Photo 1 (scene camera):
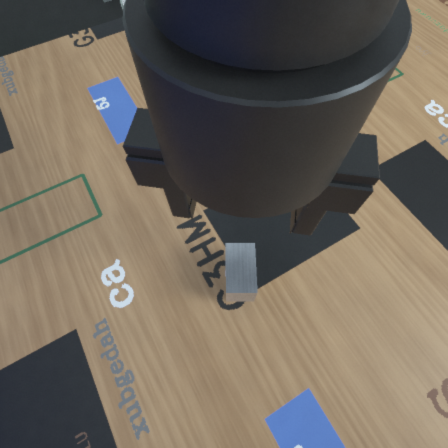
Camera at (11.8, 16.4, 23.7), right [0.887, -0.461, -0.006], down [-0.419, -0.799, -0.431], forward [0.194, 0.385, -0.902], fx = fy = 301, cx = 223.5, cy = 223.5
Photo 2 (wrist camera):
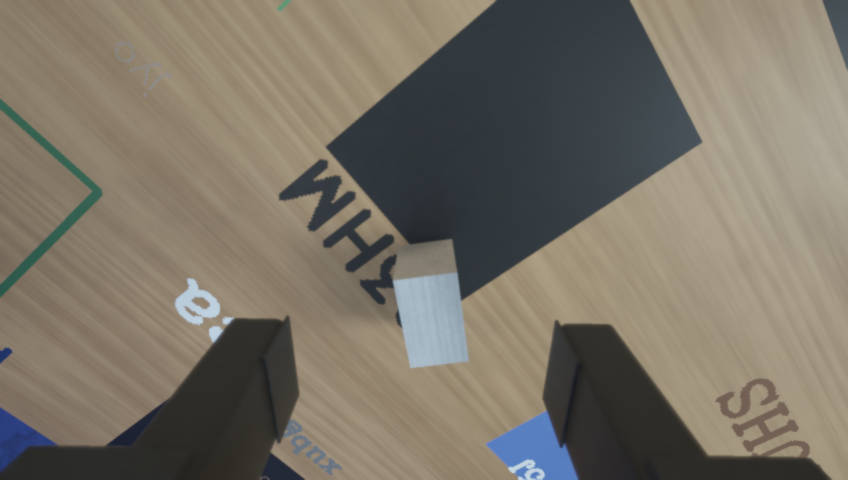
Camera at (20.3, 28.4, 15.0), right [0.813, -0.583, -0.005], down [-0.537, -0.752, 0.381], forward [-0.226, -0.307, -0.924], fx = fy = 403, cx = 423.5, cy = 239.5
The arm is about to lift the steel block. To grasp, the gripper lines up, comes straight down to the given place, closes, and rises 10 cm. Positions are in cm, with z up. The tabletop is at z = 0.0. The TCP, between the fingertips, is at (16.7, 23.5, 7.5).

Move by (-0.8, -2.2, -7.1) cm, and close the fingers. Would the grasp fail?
No.

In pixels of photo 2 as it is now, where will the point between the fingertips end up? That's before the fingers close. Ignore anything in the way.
(439, 290)

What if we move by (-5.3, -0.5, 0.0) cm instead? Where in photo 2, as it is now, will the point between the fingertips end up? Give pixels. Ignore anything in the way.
(270, 465)
